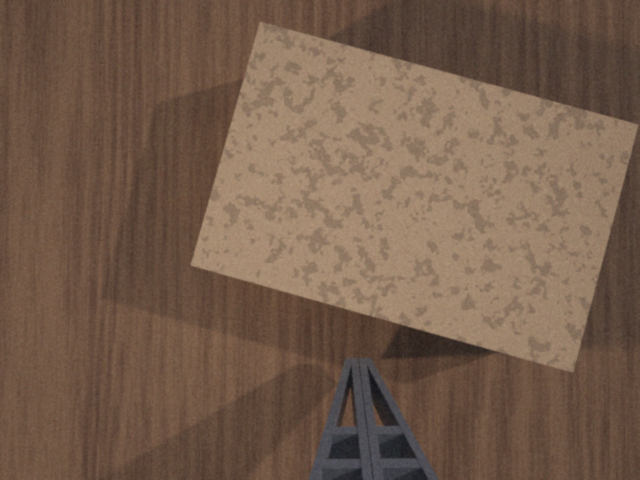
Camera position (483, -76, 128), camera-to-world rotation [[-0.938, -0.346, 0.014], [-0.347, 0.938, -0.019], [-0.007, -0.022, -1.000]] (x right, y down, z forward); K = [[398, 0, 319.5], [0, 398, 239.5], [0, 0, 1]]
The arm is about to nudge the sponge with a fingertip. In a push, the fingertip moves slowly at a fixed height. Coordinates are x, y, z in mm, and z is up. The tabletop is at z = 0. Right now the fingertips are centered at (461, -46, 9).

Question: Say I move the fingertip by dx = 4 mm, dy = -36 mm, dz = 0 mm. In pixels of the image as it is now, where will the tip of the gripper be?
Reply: (385, 252)

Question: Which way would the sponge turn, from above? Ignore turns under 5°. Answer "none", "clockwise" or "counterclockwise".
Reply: none

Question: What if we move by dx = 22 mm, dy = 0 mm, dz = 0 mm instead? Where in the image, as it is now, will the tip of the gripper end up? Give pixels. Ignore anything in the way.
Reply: (288, 344)

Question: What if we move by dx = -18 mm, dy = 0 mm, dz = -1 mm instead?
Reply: (414, 389)

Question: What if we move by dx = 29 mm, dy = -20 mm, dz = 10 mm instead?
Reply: (284, 274)
